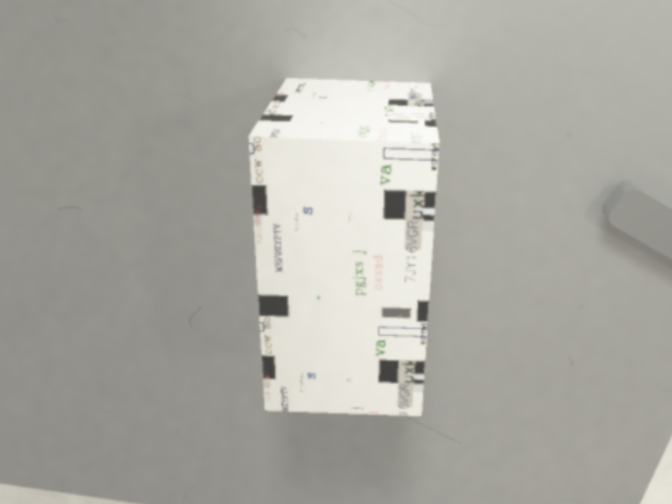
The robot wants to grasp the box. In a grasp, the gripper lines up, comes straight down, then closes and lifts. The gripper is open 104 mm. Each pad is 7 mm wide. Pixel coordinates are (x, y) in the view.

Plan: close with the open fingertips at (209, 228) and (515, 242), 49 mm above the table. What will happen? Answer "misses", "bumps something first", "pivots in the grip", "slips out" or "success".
success
